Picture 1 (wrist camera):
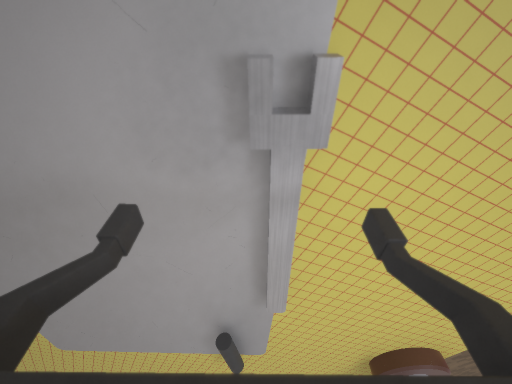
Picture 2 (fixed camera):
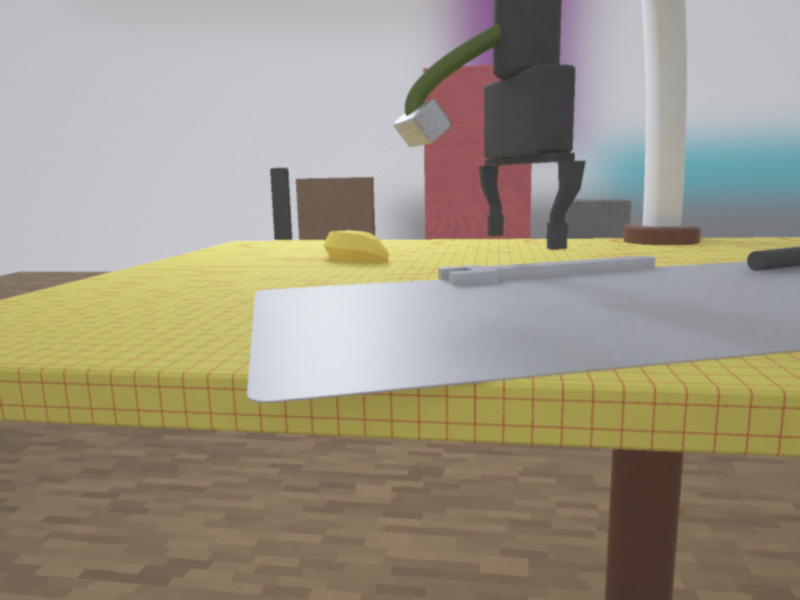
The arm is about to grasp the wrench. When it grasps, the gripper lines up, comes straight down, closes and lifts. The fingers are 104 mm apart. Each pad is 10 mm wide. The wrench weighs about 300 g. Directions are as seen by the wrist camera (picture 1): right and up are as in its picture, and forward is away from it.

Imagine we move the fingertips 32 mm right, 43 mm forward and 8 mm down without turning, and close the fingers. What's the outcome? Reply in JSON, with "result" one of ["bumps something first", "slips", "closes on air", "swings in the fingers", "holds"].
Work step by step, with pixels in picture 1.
Open fingertips: (223, 220) and (383, 223)
Their height above the table: 3 mm
Way in: clear.
The fingers overlap it by 7 mm from their tips.
Width at the pads: 16 mm
Once gripped, the pads press on it head-on.
Weight: about 300 g
Center of mass: (282, 220), 3 mm horizontally from the middle of where it's gripped
The pads can hold that.
Answer: {"result": "holds"}
